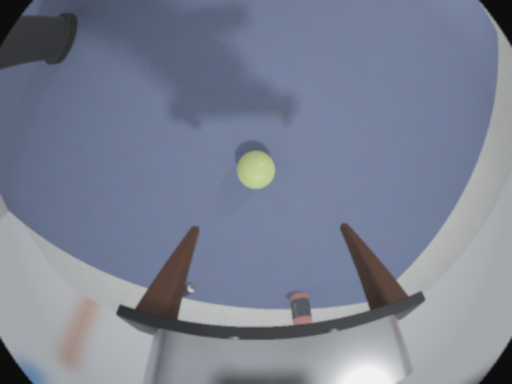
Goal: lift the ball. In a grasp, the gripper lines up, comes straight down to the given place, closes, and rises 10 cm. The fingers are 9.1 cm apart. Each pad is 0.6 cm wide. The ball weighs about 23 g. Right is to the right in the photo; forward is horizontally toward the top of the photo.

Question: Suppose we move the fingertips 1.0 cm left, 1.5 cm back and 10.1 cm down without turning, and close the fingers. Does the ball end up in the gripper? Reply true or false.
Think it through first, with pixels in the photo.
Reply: Open fingertips: (215, 177) and (296, 176)
Their height above the table: 2.3 cm
Way in: clear.
The fingers overlap it by 1.8 cm from their tips.
Width at the pads: 3.9 cm
Once gripped, the pads press on it about 20° from head-on.
Weight: about 23 g
Center of mass: (255, 169), 0.7 cm horizontally from the middle of where it's gripped
The pads can hold that.
Answer: true

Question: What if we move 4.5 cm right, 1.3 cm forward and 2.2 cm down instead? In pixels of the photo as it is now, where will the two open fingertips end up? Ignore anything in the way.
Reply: (269, 193) and (381, 191)

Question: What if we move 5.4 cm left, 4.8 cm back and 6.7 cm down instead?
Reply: (176, 217) and (256, 218)

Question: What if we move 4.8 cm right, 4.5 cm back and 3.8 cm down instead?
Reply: (269, 236) and (356, 231)

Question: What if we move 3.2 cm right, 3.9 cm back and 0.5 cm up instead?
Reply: (251, 271) and (361, 261)
